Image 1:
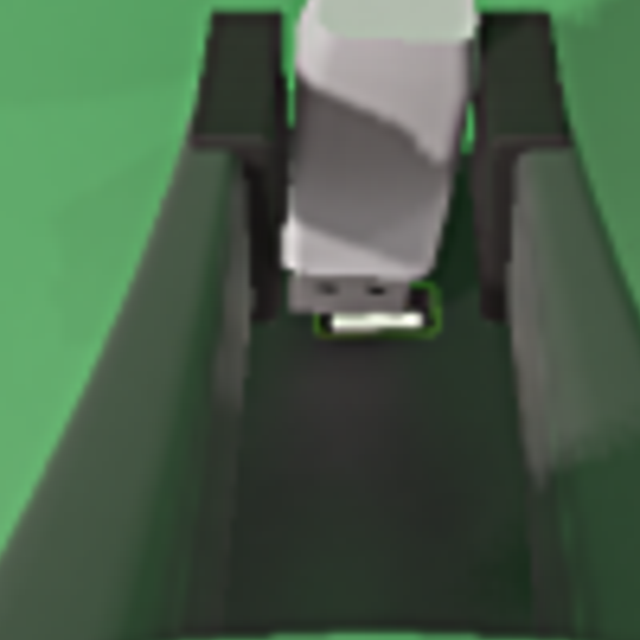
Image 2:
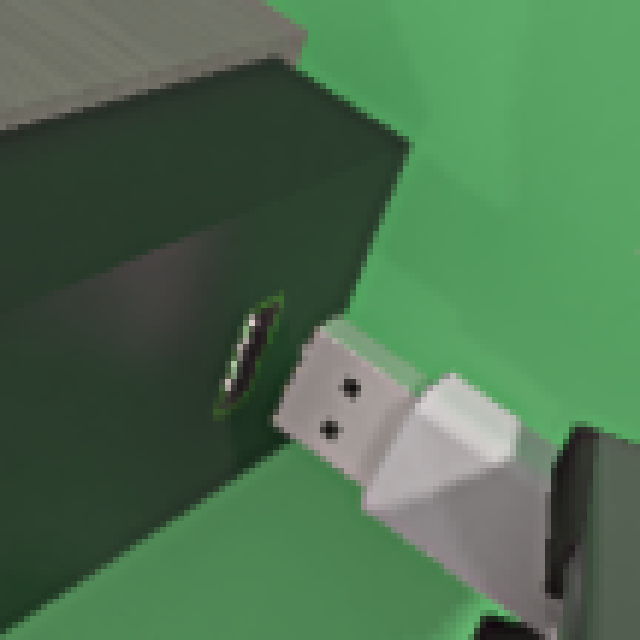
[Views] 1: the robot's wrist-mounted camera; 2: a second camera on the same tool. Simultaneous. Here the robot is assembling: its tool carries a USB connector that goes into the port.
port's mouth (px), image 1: (376, 309)
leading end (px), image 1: (347, 295)
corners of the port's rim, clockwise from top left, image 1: (320, 291), (431, 288), (434, 328), (321, 332)
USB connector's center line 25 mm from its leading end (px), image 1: (368, 173)
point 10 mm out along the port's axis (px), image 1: (380, 268)
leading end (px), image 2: (304, 368)
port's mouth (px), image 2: (248, 356)
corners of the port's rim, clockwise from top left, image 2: (251, 314), (280, 299), (244, 396), (216, 413)
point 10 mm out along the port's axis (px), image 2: (329, 410)
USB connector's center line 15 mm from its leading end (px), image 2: (428, 456)
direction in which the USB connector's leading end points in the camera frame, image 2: [-0.82, -0.58, 0.04]
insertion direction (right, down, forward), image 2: [-0.83, -0.55, 0.09]
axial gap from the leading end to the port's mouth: 6.5 mm
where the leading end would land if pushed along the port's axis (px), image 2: (250, 332)
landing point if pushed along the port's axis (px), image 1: (345, 321)
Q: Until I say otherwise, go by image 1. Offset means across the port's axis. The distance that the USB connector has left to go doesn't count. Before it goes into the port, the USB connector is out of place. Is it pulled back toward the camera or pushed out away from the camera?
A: Pulled back
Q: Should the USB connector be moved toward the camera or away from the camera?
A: away from the camera
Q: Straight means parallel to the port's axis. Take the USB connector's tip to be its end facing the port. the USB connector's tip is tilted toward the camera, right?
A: yes
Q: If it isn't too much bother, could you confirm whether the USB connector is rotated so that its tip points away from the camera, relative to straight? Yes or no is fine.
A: No
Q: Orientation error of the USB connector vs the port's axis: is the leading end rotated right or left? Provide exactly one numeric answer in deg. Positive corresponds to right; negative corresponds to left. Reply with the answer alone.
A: -3
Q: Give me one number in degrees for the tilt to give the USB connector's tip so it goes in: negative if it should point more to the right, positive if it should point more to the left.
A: -3°
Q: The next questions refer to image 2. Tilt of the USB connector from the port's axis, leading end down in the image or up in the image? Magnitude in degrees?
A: 2° up
